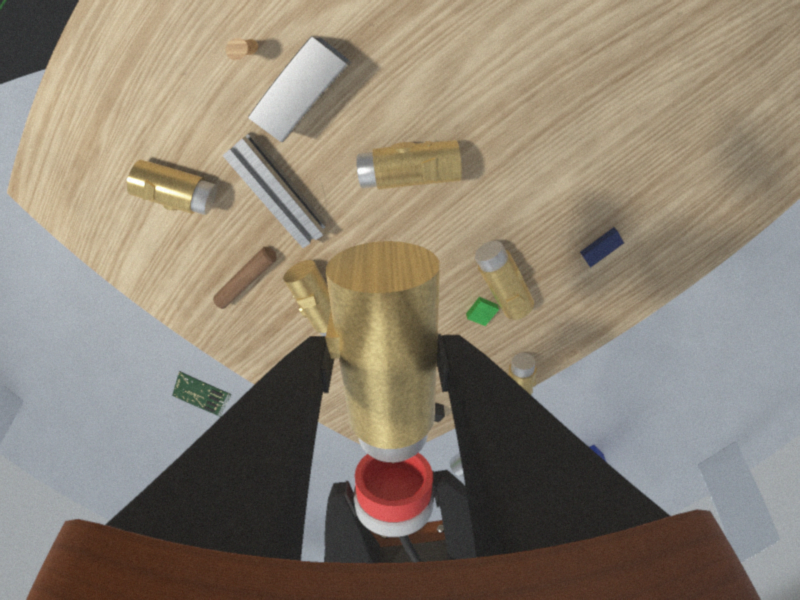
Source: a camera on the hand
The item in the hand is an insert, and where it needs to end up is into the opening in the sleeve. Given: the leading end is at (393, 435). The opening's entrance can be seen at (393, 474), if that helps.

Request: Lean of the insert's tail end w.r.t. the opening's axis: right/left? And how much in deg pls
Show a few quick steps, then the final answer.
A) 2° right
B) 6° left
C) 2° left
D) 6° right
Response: Leading end at (393, 435)
50 mm back along its center line: (386, 324)
If it were straight, that would be at (391, 317)
The difference has a component of 5.2 px left
At about 3.49 px/mm, that's 5.2 / 3.49 = 1.5 mm
Its tail end leans asin(1.5 / 50) = 2° that way, so its leading end points right
Answer: C

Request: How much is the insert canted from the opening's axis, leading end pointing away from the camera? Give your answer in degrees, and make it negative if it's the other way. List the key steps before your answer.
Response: Leading end at (393, 435)
50 mm back along its center line: (386, 324)
If it were straight, that would be at (391, 317)
The difference has a component of 6.5 px towards the camera
At about 1.78 px/mm, that's 6.5 / 1.78 = 3.7 mm
Its tail end leans asin(3.7 / 50) = 4° that way, so its leading end points away from the camera
Answer: 4

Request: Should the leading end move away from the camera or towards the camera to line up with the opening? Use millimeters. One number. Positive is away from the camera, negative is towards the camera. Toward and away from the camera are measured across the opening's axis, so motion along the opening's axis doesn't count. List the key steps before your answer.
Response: Leading end at (393, 435), opening at (393, 474)
Gap along the axis ≈ 26.2 mm
Pushed straight in, it lands at (393, 478)
Its miss has a component of 3.8 px towards the camera
Scale that way ≈ 1.89 px/mm
Offset = 3.8 / 1.89 = 2.0 mm
Answer: 2.0
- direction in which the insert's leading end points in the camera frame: [0.03, 0.85, 0.53]
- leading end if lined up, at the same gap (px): (392, 431)
